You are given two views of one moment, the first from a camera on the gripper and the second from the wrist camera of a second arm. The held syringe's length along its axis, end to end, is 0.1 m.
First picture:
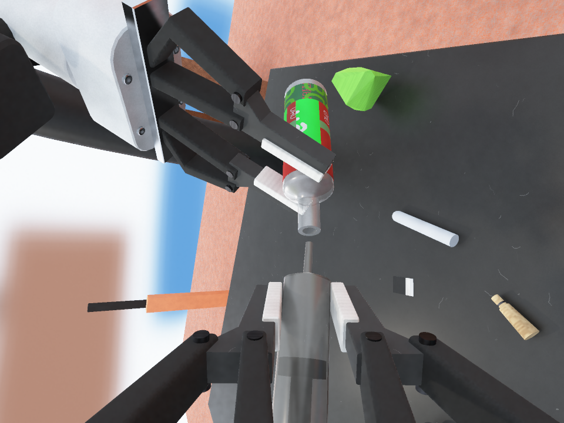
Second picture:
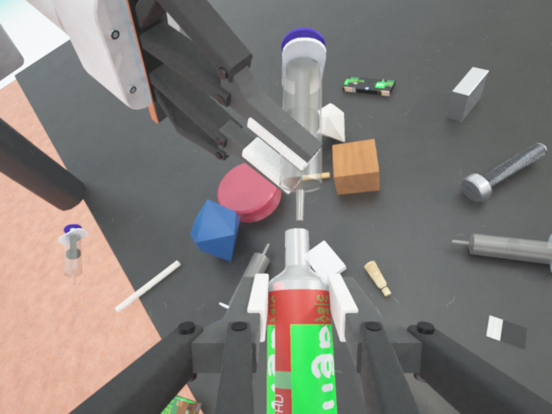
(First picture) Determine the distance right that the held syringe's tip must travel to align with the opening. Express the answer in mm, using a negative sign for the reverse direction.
0.2

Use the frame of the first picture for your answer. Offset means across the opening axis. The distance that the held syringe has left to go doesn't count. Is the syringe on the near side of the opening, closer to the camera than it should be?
No

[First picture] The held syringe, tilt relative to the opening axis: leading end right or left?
right

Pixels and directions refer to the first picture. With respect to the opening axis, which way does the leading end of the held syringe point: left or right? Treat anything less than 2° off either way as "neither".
right

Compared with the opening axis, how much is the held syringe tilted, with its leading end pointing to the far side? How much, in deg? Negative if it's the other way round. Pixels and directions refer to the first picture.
-1.5

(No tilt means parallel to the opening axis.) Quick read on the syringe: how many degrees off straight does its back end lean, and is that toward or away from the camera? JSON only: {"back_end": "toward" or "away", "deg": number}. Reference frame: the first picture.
{"back_end": "away", "deg": 1.5}

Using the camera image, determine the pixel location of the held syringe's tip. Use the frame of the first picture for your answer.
(309, 242)

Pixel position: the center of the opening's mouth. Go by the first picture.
(309, 230)

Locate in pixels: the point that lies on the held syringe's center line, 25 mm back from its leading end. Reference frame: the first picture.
(306, 297)

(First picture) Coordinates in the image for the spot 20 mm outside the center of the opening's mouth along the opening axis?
(310, 272)

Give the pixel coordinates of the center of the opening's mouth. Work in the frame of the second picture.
(296, 232)

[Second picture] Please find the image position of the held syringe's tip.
(299, 220)

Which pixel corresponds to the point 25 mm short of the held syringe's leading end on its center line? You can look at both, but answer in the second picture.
(300, 170)

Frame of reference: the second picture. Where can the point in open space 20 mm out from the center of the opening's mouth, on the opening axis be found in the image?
(295, 191)

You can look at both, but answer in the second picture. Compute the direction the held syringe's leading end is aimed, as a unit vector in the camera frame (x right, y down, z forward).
[-0.04, 0.95, -0.30]

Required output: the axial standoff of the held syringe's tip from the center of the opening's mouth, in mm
5.3 mm

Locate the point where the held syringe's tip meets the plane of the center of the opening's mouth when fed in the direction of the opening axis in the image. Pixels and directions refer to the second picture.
(300, 232)

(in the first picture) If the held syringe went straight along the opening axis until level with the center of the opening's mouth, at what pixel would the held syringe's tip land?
(309, 232)

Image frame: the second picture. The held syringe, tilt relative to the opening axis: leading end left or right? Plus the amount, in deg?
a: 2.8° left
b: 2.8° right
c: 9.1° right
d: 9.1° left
a

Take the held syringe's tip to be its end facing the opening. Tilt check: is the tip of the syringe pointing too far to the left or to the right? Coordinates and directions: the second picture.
left
